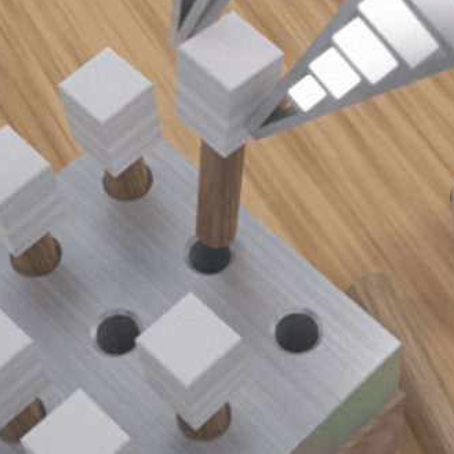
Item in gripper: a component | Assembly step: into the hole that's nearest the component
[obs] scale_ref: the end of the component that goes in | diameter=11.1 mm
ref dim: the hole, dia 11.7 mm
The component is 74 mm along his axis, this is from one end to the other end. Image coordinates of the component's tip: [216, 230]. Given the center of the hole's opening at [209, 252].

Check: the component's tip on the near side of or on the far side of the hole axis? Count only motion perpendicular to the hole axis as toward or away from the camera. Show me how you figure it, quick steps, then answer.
Lower end at [216, 230], hole at [209, 252]
Gap along the axis ≈ 4.2 mm
Pushed straight in, it lands at [217, 237]
Its miss has a component of 13.7 px to the far side
Scale that way ≈ 3.2 px/mm
Offset = 13.7 / 3.2 = 4.3 mm
So: far side

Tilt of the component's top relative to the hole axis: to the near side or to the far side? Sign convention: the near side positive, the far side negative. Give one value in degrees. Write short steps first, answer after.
If it were straight, the component would be seen about 30° from end-on
It's seen about 33° from end-on
Its top leans 33 - 30 = 3° to the far side, so its lower end points to the near side
So: -3

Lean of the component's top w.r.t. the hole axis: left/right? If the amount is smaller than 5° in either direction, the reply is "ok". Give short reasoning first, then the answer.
Lower end at [216, 230]
50 mm back along its center line: [225, 115]
If it were straight, that would be at [201, 125]
The difference has a component of 25.6 px right
At about 4.2 px/mm, that's 25.6 / 4.2 = 6.1 mm
Its top leans asin(6.1 / 50) = 7° that way, so its lower end points left
So: right

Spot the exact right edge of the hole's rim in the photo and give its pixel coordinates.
[230, 249]

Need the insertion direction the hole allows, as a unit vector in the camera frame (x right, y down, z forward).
[0.02, 0.50, 0.86]

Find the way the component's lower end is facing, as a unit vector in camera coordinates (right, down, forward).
[-0.09, 0.55, 0.83]
